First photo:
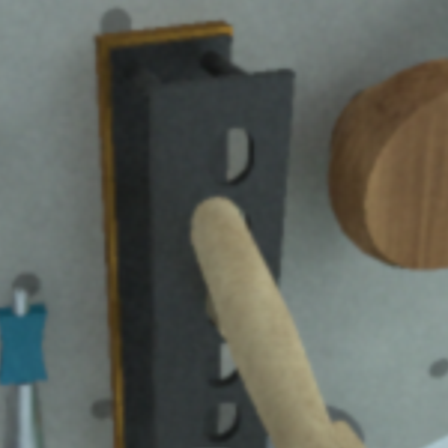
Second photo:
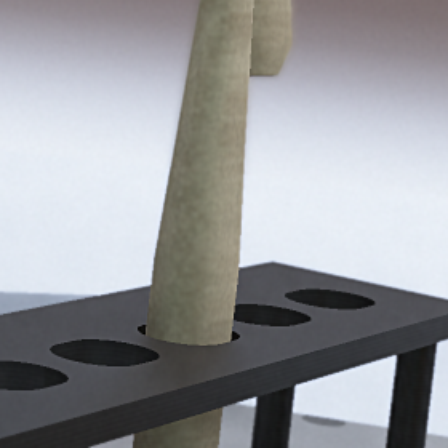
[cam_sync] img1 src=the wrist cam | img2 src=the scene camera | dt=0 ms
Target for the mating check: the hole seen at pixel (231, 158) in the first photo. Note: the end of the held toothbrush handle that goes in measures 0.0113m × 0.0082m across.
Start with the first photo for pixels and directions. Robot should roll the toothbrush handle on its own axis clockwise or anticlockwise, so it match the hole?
anticlockwise
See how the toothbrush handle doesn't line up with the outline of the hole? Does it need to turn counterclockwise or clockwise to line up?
counterclockwise
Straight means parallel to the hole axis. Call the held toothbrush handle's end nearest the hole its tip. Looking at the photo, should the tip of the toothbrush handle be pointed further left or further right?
It should be pointed further left.
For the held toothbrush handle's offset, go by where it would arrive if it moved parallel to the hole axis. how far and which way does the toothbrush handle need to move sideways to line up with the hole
14 mm right
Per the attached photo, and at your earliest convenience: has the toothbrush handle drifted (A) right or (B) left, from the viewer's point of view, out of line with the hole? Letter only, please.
B
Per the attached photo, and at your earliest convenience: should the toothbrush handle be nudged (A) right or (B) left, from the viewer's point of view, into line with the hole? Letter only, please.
A
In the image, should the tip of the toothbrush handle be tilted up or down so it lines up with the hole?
up
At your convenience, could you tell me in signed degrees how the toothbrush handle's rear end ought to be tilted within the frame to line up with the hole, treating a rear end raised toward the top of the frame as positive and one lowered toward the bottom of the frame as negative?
-2°
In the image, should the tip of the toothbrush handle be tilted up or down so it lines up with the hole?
up
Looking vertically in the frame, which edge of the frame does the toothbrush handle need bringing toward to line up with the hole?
The top edge
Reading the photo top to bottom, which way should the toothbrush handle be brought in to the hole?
Toward the top
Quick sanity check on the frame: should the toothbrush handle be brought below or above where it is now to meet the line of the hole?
Above
